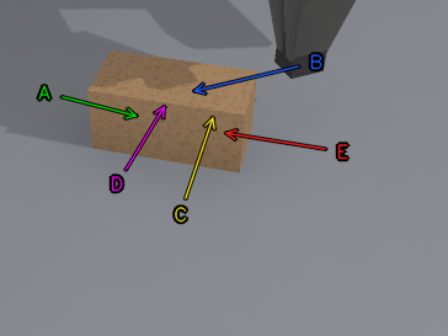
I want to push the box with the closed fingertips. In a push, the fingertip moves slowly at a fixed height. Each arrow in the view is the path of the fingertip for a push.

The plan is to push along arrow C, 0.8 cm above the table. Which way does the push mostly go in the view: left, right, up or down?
up

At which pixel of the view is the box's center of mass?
[173, 110]

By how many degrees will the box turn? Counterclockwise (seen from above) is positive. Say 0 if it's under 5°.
51
